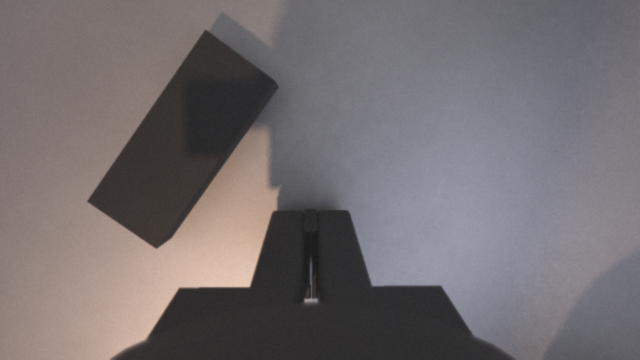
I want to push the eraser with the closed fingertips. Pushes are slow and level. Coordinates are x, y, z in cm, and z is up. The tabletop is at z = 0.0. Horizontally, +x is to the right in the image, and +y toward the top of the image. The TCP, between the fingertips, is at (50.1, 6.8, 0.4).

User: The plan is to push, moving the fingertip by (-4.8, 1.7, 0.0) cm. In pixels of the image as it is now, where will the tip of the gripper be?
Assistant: (152, 185)

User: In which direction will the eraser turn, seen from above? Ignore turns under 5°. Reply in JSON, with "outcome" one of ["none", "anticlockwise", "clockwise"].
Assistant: {"outcome": "clockwise"}

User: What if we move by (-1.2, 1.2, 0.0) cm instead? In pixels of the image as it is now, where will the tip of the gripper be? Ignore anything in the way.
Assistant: (272, 199)

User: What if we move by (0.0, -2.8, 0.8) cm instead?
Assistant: (311, 339)
